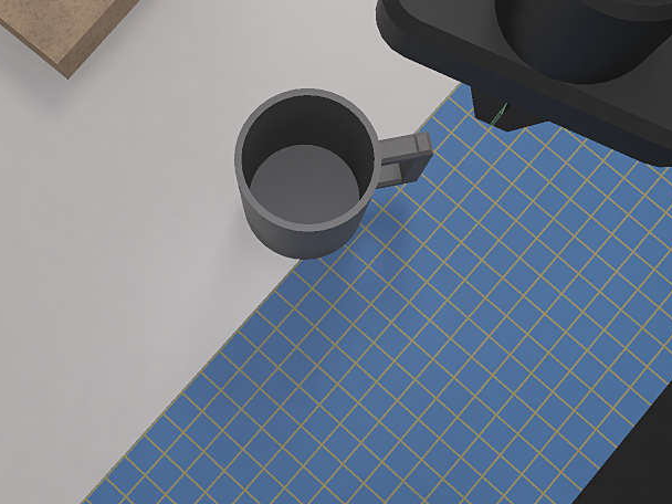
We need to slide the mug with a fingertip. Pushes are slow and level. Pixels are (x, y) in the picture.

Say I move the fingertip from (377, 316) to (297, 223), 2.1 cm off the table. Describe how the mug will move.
It slides, and turns clockwise by about 50° (seen from above).
